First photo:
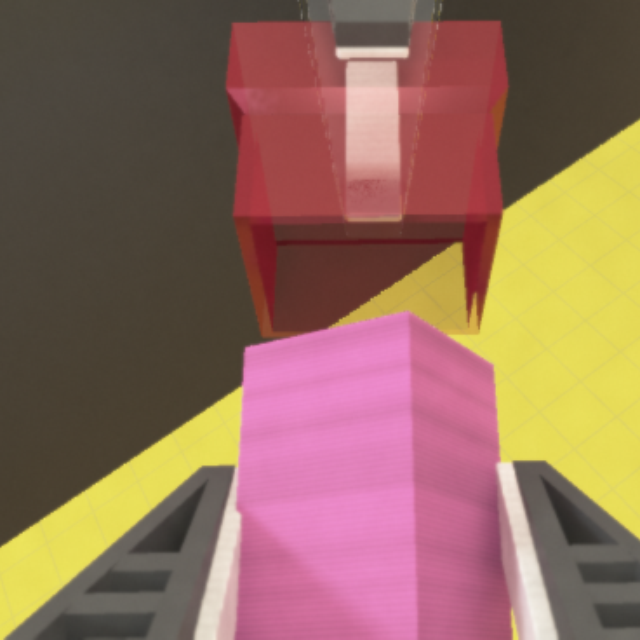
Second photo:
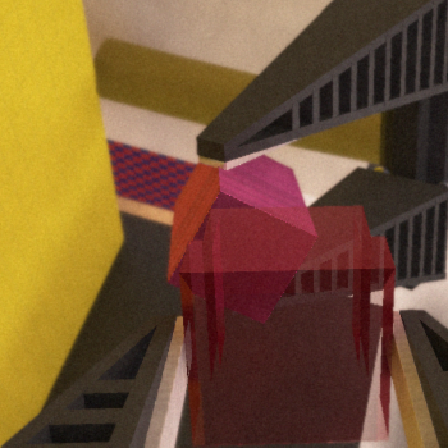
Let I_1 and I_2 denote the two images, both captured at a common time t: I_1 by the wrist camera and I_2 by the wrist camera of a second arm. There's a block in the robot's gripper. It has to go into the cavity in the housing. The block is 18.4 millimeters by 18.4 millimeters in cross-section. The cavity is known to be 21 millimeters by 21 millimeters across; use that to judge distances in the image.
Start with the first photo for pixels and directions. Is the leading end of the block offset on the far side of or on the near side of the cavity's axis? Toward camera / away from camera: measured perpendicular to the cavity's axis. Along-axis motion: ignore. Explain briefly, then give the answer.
The first photo: tip at [373, 356], cavity at [369, 282]
The second photo: tip at [243, 260], cavity at [287, 274]
Let g be the gap along the axis, d the offset away from the first photo's camera, and s the offset to the right in the first photo
s ≈ 0.3 mm
In the first photo it looks 7.5 mm out along the axis: 0.87 g + 0.5 d = 7.5
In the second photo it looks -7.4 mm across the axis (right is positive): -1.0 d = -7.4
Solving: g = 4.4 mm, d = 7.4 mm
Answer: Far side

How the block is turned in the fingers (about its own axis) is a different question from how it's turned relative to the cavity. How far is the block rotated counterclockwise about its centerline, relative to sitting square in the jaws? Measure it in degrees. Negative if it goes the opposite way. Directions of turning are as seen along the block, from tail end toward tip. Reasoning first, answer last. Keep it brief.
Across its tip, its midline runs from [299, 371] to [454, 339]
Square in the fingers, that would run from [282, 357] to [463, 355]
So it's rolled about 31° counterclockwise
Answer: +31

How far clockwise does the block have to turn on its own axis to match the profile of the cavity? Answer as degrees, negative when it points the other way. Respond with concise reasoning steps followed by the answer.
Across its tip, its midline runs from [299, 371] to [454, 339]
Matched to the cavity, that would run from [282, 357] to [463, 355]
So it's rolled about 31° counterclockwise
Answer: +31

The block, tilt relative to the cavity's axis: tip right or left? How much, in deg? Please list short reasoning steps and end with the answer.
Tip at [373, 356]
20 mm back along its center line: [375, 565]
If it were straight, that would be at [376, 560]
The difference has a component of 0.5 px left
At about 11.01 px/mm, that's 0.5 / 11.01 = 0.0 mm
Its tail end leans asin(0.0 / 20) = 0° that way
Answer: 0 degrees

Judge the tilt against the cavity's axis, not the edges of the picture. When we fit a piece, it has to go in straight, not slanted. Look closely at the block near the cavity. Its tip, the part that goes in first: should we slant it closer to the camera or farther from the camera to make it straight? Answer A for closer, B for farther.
B
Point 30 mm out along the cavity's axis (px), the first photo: [372, 611]
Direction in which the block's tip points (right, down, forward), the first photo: [-0.02, -0.89, 0.45]
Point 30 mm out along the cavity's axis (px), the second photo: [286, 198]
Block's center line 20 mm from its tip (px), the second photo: [236, 210]
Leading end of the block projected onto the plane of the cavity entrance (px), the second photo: [241, 273]
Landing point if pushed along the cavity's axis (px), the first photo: [373, 317]
